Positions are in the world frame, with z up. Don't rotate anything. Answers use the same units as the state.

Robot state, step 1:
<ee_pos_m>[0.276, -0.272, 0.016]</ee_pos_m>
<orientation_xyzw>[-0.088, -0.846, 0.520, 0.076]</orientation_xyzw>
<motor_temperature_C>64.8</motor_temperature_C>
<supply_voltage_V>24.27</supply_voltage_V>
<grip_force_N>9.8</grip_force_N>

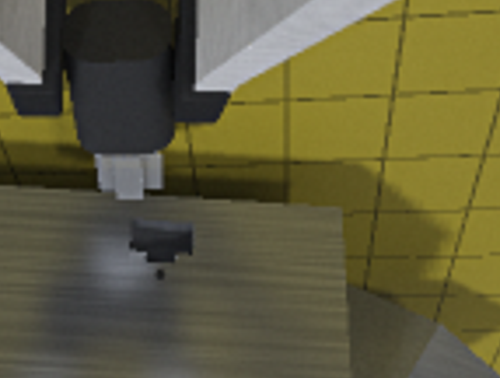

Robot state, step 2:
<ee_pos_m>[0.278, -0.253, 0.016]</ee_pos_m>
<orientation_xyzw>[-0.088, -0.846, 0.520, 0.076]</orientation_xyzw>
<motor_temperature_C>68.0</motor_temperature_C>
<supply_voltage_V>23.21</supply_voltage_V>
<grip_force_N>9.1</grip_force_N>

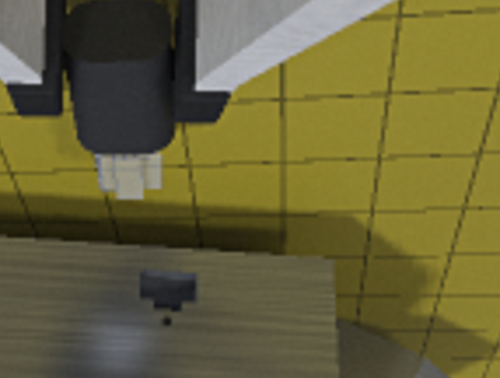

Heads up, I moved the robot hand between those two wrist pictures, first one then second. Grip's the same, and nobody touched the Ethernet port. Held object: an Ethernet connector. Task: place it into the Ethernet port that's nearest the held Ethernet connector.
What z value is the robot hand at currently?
0.016
